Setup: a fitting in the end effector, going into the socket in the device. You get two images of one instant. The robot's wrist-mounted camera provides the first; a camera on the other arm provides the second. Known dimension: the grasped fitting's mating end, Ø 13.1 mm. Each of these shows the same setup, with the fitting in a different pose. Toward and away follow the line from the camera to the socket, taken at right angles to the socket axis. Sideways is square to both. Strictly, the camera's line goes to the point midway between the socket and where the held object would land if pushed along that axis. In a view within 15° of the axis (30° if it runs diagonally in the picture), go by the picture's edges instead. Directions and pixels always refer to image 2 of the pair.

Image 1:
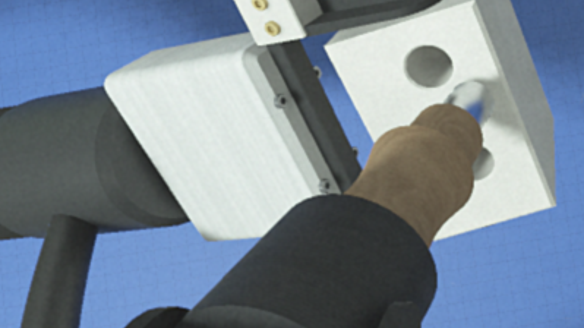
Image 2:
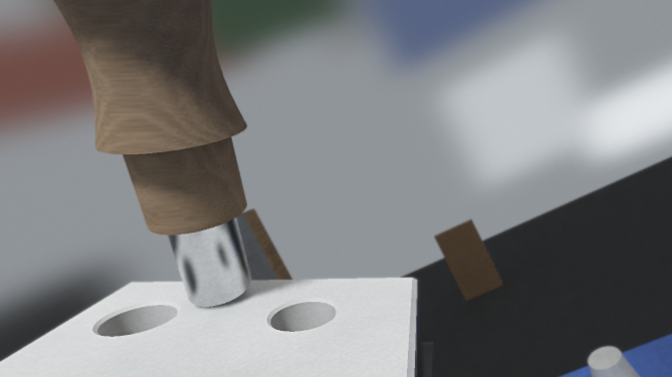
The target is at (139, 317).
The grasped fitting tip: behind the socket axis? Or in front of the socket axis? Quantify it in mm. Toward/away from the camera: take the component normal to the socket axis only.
0.8 mm behind

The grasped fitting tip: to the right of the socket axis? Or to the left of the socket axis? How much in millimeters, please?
15.4 mm right

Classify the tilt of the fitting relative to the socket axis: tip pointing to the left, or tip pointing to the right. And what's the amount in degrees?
9° right

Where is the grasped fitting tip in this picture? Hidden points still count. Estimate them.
(221, 288)

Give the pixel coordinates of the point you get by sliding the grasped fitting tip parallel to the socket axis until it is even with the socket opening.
(221, 297)

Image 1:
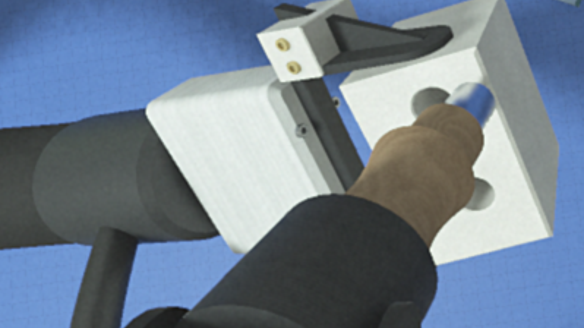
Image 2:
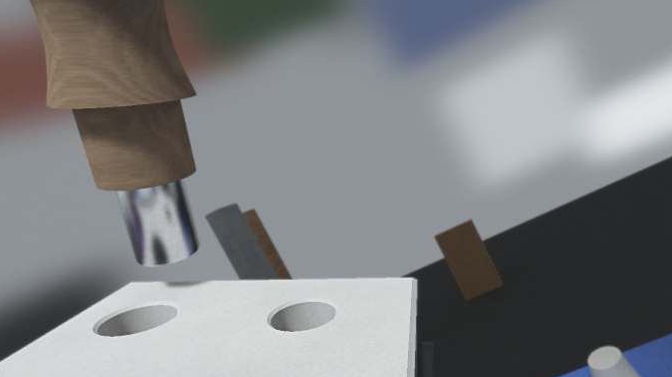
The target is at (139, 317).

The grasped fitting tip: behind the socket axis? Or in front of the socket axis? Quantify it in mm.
14.1 mm behind

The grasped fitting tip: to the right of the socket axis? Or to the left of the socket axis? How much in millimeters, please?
6.8 mm right

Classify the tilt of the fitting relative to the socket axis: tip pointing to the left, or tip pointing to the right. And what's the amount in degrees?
7° right

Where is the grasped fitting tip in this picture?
(169, 253)

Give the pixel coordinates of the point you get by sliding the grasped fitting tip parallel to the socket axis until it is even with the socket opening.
(172, 285)
